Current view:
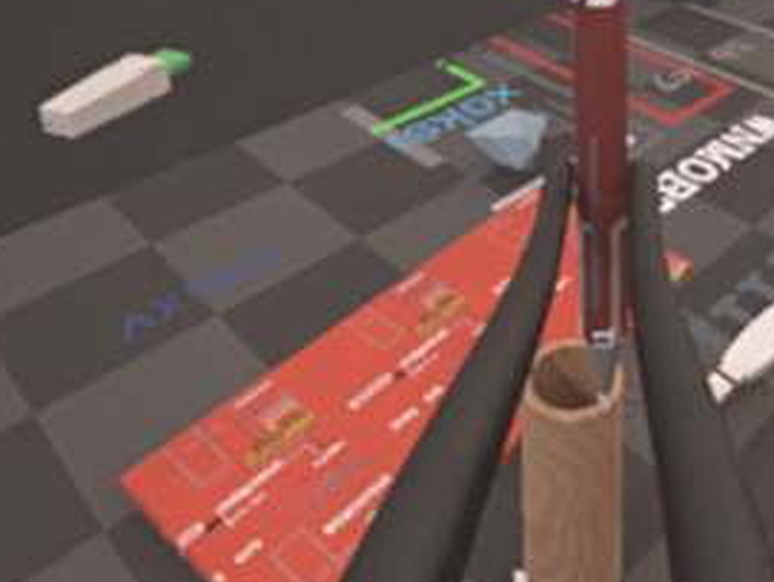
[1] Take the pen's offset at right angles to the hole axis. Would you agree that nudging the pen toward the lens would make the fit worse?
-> Yes
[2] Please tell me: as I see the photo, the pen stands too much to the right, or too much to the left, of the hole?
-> Too much to the right
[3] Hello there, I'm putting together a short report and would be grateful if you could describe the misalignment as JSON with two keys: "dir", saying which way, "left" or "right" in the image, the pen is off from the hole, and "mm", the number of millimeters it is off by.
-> {"dir": "right", "mm": 6}
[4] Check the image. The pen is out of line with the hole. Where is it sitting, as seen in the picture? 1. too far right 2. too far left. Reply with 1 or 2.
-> 1
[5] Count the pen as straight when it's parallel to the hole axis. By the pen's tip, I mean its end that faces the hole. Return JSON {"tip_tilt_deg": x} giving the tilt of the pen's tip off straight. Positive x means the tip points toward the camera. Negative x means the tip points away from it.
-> {"tip_tilt_deg": 3}
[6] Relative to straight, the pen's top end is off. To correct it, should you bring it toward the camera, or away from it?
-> toward
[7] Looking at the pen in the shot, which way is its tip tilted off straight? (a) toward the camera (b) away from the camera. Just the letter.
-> a
